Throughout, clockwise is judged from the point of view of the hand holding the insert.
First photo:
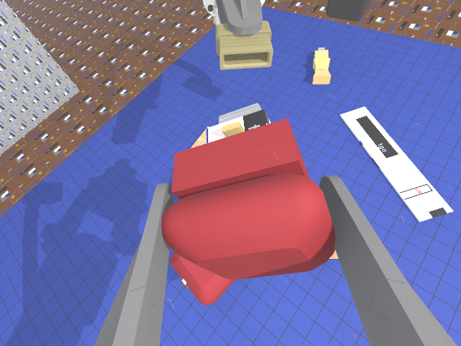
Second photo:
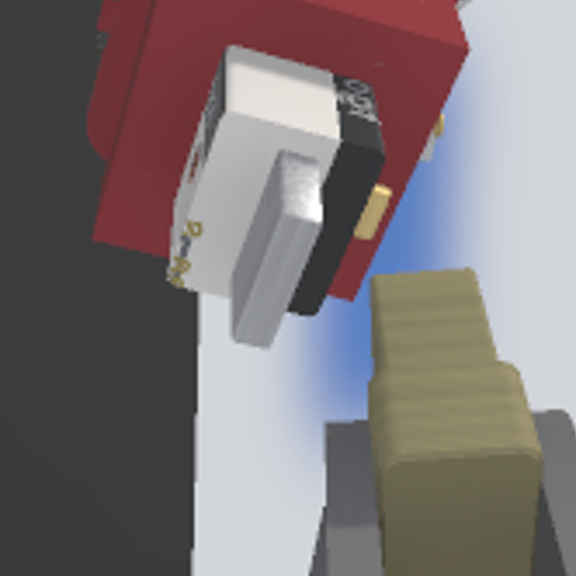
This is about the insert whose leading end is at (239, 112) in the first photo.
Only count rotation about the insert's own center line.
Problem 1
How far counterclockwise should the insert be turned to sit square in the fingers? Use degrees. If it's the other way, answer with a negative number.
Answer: -22

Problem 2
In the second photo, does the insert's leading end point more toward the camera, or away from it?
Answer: Toward

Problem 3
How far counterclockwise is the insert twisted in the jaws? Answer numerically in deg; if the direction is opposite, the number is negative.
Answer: 22
